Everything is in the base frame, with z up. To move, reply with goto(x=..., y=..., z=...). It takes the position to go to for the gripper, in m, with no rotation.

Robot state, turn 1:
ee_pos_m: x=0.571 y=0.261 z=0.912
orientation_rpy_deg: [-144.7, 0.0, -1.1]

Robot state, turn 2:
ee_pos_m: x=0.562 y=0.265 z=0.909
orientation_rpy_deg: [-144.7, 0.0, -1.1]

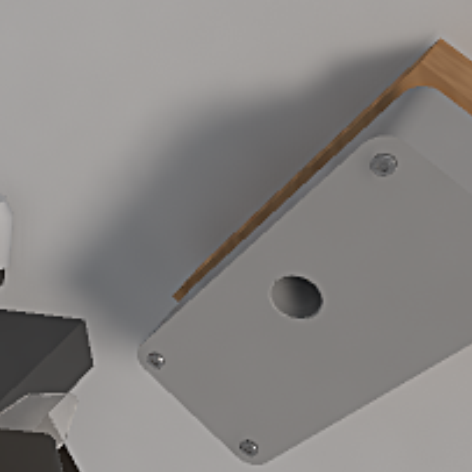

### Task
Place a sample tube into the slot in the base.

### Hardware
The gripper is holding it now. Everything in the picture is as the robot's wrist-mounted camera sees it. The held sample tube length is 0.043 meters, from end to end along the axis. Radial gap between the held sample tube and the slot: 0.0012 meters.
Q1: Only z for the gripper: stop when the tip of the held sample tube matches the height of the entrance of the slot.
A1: goto(x=0.562, y=0.265, z=0.825)
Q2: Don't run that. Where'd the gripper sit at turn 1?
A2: x=0.571 y=0.261 z=0.912
